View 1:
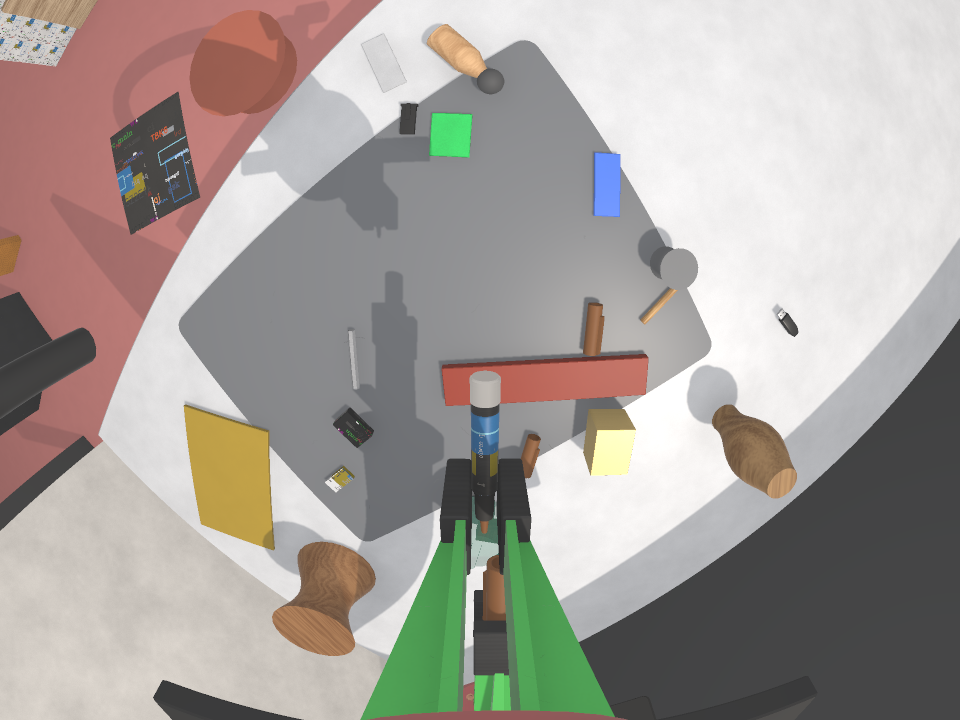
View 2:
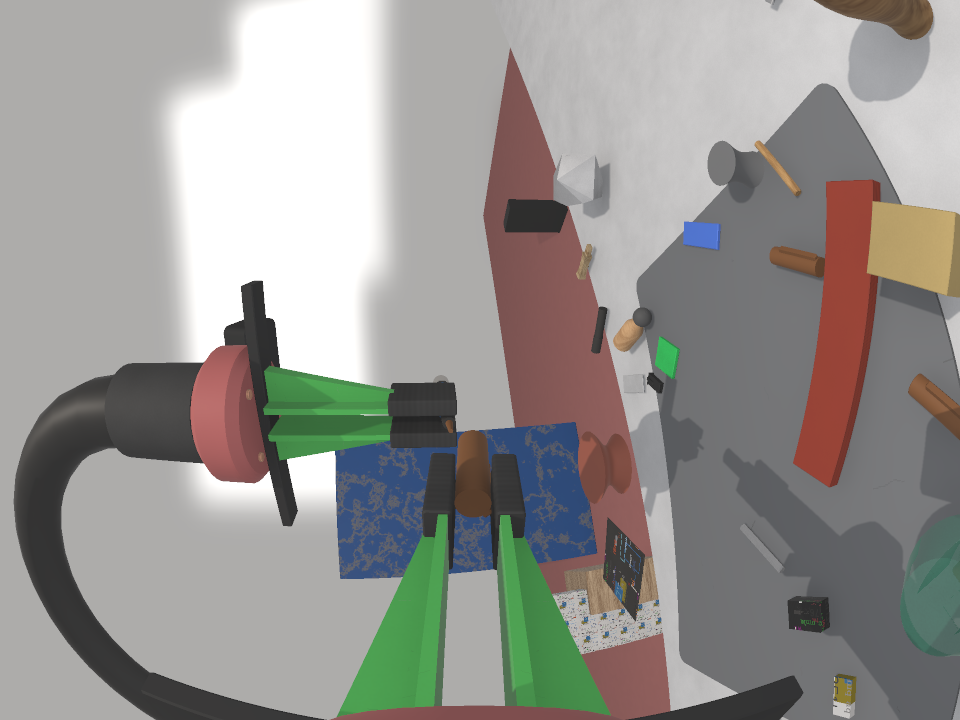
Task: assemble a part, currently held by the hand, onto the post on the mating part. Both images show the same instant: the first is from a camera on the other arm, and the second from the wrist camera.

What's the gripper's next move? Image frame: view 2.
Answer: Tilt the part's tail end 8 degrees right, pivoting on its leading end. Shift the part 7.9 mm left and 5.6 mm to the far side. Then slide it straight on.
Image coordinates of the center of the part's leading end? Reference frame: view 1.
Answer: [501, 562]
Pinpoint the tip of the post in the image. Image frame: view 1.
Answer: [484, 531]
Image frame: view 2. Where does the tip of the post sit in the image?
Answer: [450, 431]
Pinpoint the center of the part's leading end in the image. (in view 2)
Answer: [472, 442]
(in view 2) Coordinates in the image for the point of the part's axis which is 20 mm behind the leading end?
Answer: [472, 469]
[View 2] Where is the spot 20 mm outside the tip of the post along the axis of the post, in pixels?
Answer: [455, 453]
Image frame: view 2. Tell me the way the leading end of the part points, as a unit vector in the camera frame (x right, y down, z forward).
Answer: [-0.01, -0.32, 0.95]
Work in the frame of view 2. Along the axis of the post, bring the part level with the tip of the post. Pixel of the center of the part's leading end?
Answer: [465, 416]
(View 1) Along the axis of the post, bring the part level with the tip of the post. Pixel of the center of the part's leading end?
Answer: [503, 519]
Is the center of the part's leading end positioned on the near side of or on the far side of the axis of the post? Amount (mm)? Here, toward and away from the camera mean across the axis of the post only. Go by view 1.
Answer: 6.8 mm to the far side
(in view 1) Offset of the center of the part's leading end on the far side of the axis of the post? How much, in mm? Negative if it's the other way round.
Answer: 6.8
